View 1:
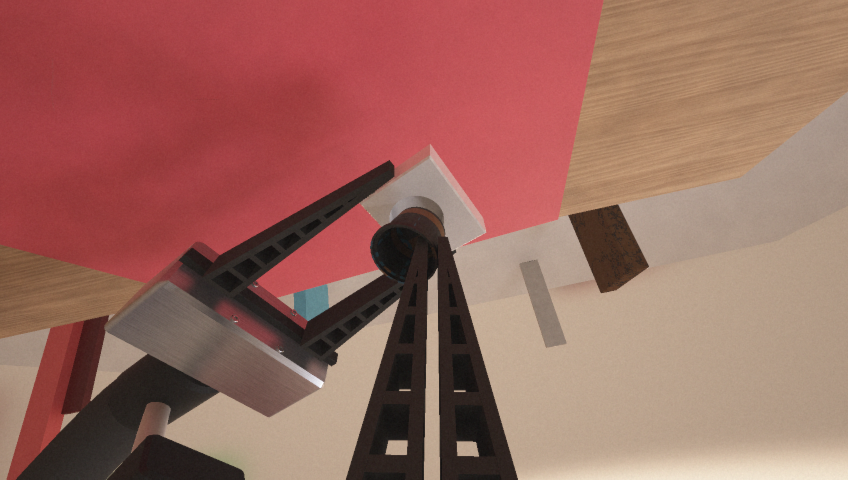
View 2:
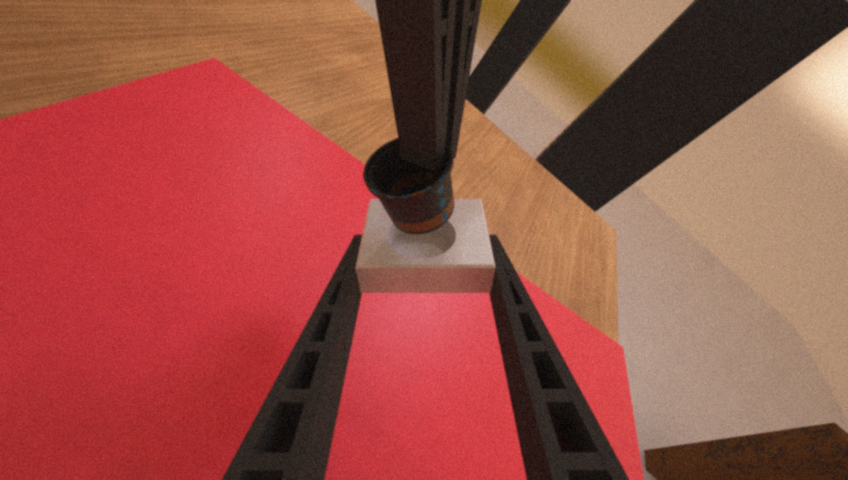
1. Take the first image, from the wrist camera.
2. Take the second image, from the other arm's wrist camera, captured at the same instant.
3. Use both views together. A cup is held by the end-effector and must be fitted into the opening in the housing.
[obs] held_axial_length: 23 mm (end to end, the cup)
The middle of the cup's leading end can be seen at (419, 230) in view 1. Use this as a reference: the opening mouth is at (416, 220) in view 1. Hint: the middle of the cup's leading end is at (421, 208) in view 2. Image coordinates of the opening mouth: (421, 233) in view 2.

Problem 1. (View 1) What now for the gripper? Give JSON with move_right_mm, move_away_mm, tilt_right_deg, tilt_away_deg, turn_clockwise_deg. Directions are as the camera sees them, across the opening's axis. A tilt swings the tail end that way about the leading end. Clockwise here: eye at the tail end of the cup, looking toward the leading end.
{"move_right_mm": -1.9, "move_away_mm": 1.3, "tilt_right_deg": 17, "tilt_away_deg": 2, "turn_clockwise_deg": 0}
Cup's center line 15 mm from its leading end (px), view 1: (409, 246)
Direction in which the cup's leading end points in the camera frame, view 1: [0.30, -0.51, 0.80]
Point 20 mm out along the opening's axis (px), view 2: (421, 194)
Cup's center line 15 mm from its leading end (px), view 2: (412, 181)
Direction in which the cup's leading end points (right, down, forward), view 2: [0.21, 0.56, 0.80]
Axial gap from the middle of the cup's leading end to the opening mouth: 0.0117 m
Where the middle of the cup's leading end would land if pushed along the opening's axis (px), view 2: (422, 230)
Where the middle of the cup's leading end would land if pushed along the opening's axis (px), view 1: (420, 218)
